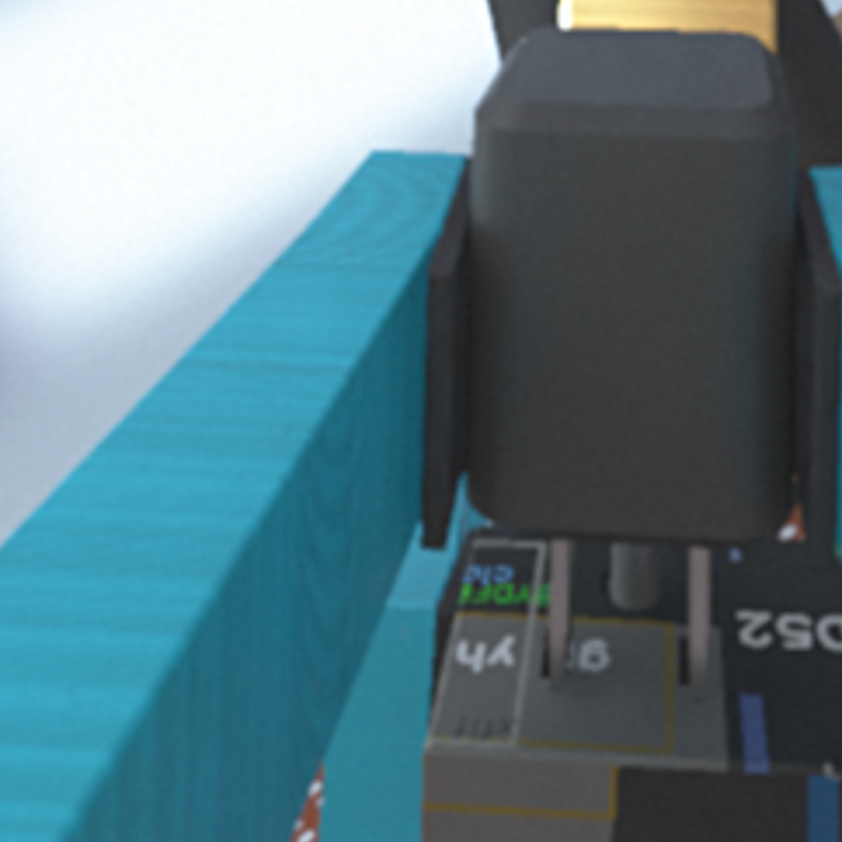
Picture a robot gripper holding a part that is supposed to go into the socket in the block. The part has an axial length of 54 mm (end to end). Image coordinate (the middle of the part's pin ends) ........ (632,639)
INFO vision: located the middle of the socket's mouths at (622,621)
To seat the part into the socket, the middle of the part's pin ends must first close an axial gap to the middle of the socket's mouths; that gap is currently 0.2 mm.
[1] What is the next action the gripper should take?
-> Move the part 1.0 mm left and 2.9 mm farther from the camera. Then slide it straight in.
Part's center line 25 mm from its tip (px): (635,367)
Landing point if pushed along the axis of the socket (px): (632,641)
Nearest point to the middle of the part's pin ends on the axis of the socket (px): (622,618)
